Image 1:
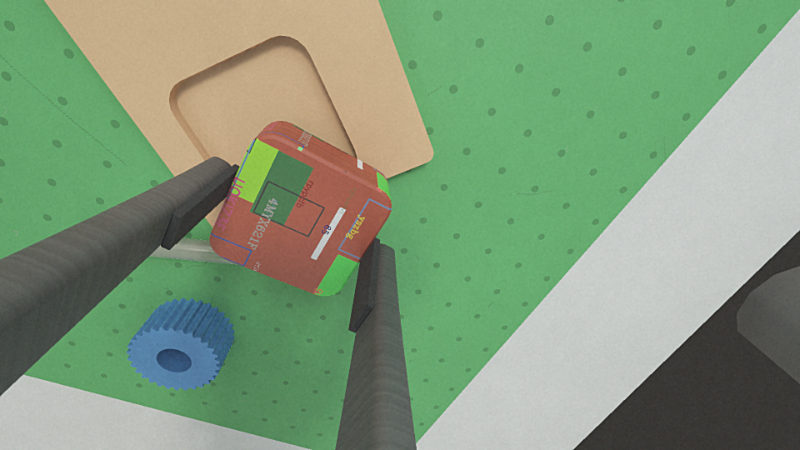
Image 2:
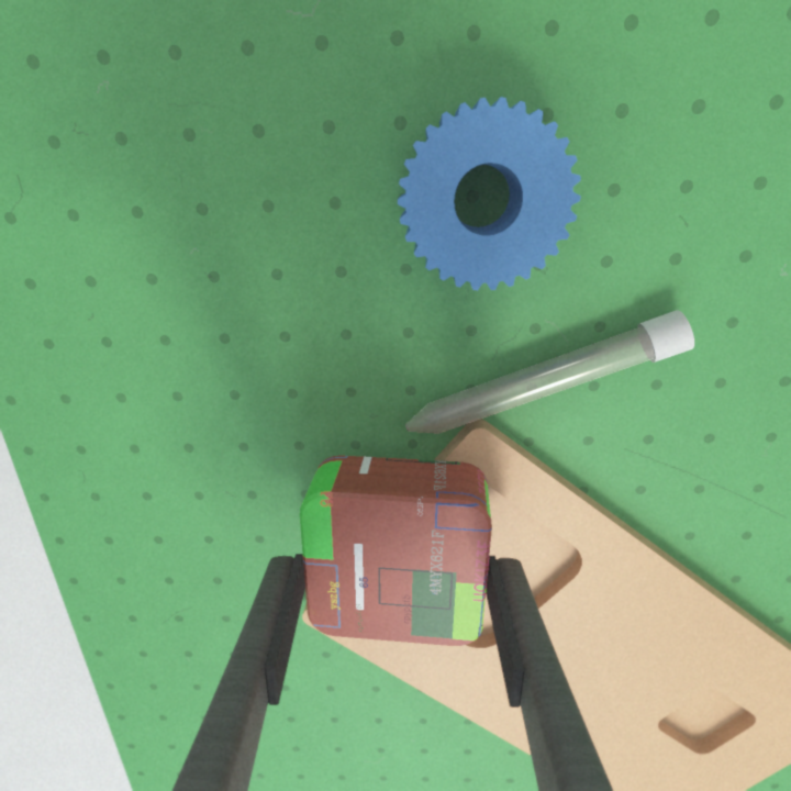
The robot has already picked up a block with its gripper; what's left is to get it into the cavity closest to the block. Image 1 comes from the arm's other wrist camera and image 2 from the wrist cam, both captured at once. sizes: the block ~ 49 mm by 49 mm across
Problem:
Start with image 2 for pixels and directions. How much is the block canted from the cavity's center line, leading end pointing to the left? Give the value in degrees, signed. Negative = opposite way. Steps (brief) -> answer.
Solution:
Leading end at (400, 528)
20 mm back along its center line: (393, 575)
If it were straight, that would be at (397, 574)
The difference has a component of 3.7 px to the left
At about 3.78 px/mm, that's 3.7 / 3.78 = 1.0 mm
Its tail end leans asin(1.0 / 20) = 3° that way, so its leading end points to the right
So: -3

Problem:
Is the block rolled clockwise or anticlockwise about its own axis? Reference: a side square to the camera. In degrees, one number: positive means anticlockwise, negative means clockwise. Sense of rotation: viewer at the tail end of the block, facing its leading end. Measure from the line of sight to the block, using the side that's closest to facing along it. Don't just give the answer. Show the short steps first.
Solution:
Across its leading end, its midline runs from (322, 523) to (479, 533)
Square to the camera, that would run from (322, 516) to (478, 540)
So it's rolled about 6° anticlockwise
So: +6

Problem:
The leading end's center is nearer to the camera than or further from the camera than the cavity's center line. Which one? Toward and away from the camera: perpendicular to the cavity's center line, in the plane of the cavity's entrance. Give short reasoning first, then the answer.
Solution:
Image 2: leading end at (400, 528), cavity at (474, 570)
Image 1: leading end at (307, 201), cavity at (267, 134)
Let g be the gap along the axis, d the offset away from image 2's camera, and s the offset to the right in image 2
s ≈ -21.9 mm
In image 2 it looks -13.6 mm out along the axis: 0.65 g + 0.75 d + 0.07 s = -13.6
In image 1 it looks 7.1 mm out along the axis: 0.36 g - 0.85 d + 0.38 s = 7.1
Solving: g = 1.6 mm, d = -17.5 mm
So: Nearer
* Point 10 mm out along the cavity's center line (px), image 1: (259, 141)
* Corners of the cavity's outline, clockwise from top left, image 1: (157, 91), (296, 25), (365, 171), (244, 219)
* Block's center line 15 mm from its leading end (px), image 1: (302, 219)
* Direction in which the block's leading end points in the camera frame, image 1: [-0.10, -0.47, 0.88]
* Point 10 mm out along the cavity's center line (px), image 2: (477, 593)
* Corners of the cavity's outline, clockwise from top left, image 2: (463, 468), (594, 560), (483, 656), (358, 579)
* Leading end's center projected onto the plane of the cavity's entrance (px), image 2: (400, 525)
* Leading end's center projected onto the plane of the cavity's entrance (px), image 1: (308, 199)
